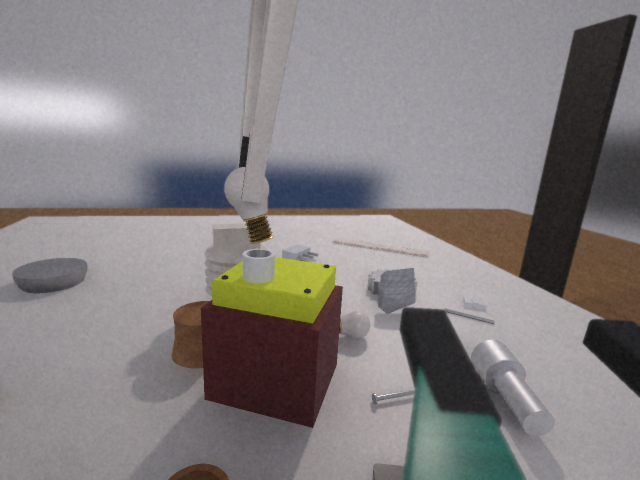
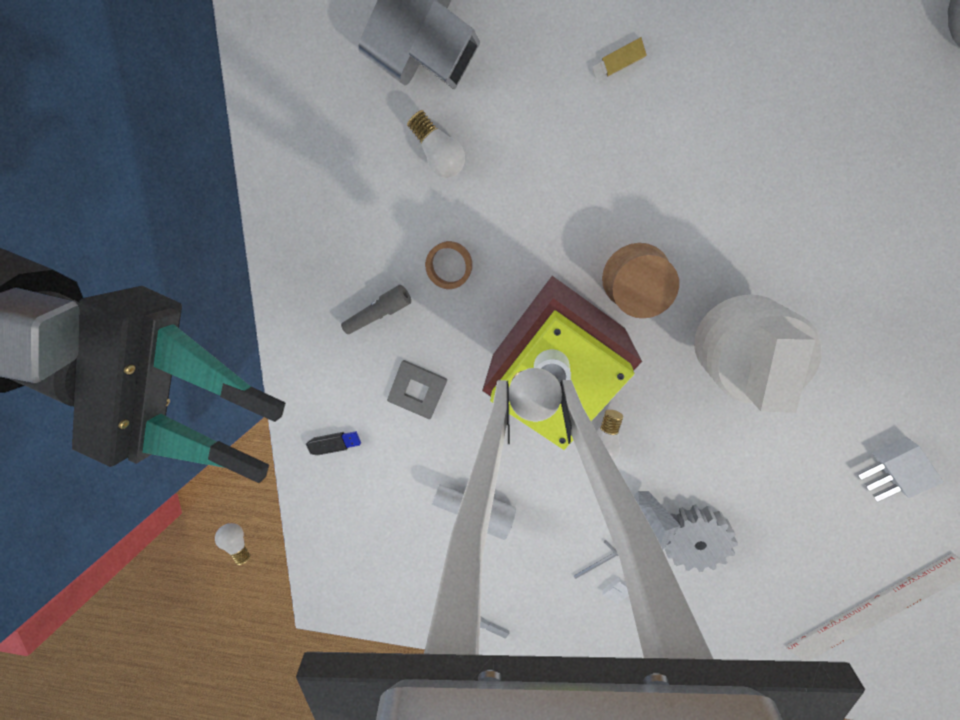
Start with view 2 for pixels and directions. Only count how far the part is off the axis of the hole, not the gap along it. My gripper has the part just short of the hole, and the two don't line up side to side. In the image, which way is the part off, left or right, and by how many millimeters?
Left, 13.9 mm
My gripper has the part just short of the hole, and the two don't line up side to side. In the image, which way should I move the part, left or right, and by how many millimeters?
Right, 13.9 mm
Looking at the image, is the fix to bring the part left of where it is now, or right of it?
The fix is to bring it right.
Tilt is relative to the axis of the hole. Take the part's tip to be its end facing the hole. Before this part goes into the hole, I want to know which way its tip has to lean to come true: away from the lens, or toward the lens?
Toward the lens
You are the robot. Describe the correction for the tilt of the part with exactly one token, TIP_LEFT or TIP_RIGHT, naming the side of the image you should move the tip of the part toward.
TIP_RIGHT
